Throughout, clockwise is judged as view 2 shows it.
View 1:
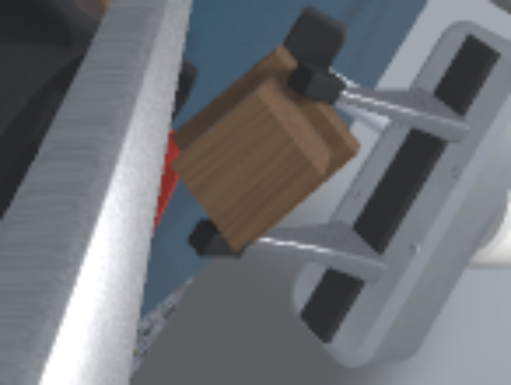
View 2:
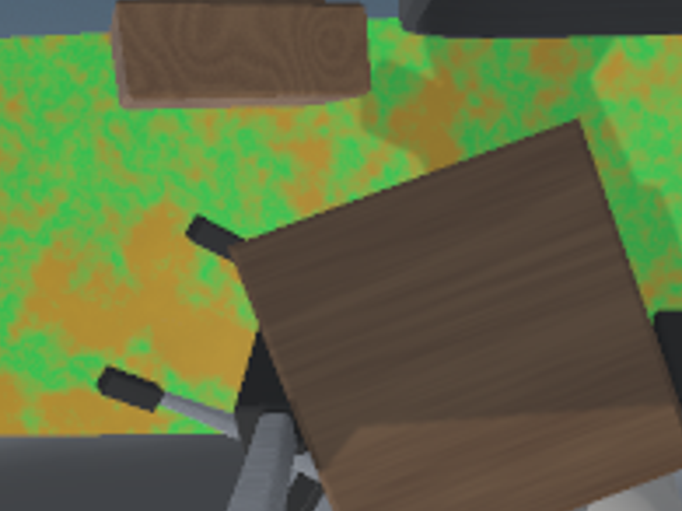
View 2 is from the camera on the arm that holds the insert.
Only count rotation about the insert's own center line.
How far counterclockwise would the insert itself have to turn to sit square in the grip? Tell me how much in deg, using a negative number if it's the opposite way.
-18.6
